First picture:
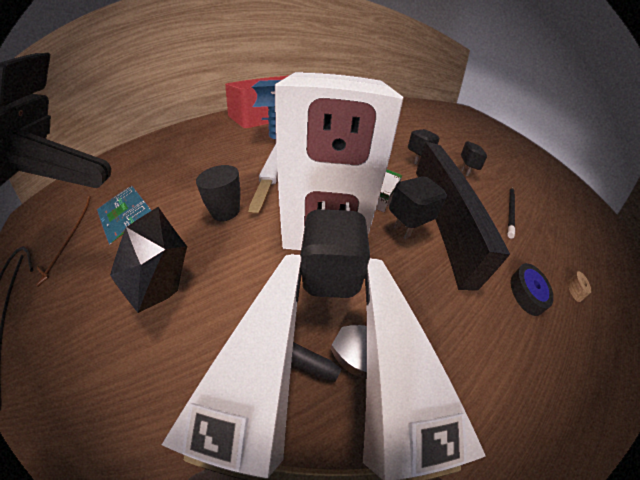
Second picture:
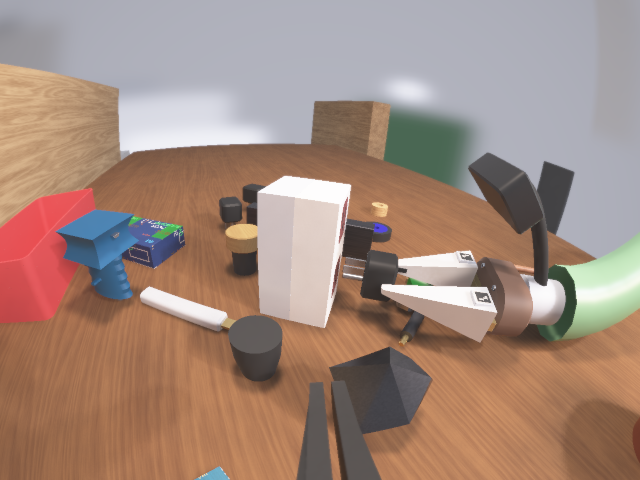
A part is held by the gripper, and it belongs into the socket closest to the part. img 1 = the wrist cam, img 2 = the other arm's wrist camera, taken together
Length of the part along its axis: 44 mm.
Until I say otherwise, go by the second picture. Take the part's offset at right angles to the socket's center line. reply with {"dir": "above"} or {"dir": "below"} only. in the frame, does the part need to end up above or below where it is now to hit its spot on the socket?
{"dir": "below"}
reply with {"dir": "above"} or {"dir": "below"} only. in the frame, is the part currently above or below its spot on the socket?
{"dir": "above"}
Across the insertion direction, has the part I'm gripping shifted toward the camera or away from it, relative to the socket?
It has shifted toward the camera.
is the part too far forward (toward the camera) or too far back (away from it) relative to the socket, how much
too far forward, 1.7 mm
